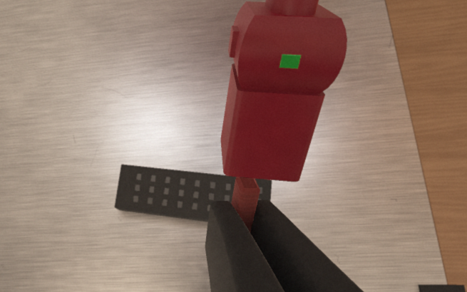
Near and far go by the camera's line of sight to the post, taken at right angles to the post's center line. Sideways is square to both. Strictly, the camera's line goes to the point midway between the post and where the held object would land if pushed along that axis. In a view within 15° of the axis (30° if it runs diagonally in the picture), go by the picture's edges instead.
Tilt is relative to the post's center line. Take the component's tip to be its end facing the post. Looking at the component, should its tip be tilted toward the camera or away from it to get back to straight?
away
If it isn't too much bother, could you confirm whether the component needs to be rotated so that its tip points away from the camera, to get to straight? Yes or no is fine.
Yes
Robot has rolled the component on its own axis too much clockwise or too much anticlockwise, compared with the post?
clockwise
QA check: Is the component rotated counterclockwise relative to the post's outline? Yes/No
No
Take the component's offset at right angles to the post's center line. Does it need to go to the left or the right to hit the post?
left
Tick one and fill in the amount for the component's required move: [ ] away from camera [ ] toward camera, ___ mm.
Away from camera, 2.0 mm
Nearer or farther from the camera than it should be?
nearer
